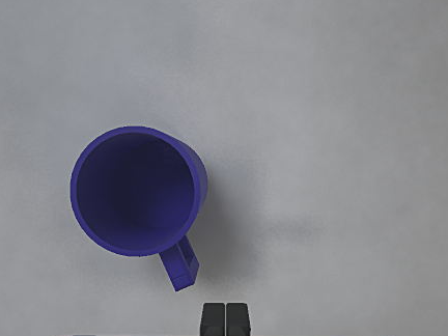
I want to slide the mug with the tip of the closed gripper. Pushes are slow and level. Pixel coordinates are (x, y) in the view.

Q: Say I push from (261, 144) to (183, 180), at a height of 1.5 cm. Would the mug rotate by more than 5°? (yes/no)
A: no
